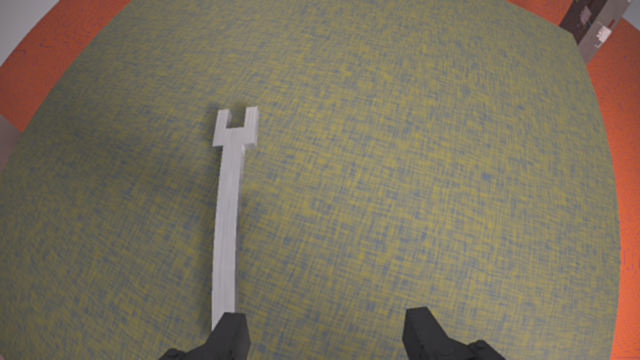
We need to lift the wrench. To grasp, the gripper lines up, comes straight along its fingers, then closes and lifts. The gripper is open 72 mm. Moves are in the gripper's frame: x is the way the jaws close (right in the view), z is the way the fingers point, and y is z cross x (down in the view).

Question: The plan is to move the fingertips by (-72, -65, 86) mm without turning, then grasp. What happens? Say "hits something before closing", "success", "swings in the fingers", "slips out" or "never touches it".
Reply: never touches it
